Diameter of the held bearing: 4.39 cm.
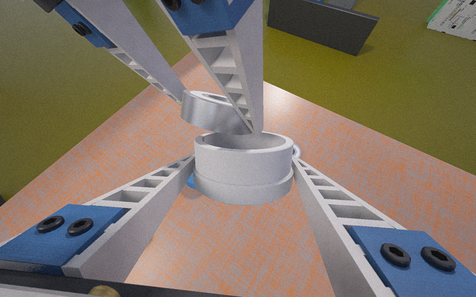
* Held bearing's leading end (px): [218, 121]
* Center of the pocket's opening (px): [243, 138]
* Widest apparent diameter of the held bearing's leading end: 75 px
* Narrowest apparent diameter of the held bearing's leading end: 18 px
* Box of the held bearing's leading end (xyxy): [180, 111, 252, 134]
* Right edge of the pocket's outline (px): [284, 138]
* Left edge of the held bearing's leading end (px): [181, 113]
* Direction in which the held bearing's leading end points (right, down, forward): [-0.24, 0.90, 0.35]
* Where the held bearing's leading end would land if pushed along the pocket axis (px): [218, 133]
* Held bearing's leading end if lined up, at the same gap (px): [243, 125]
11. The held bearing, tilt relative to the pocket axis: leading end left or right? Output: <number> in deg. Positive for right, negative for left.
-13
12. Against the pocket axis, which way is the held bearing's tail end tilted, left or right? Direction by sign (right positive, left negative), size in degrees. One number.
13
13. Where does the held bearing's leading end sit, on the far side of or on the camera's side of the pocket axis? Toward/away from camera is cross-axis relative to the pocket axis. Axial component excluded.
Far side
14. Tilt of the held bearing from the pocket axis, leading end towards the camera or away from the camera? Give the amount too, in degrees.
Away, 6 degrees
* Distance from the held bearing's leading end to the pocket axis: 20.0 mm
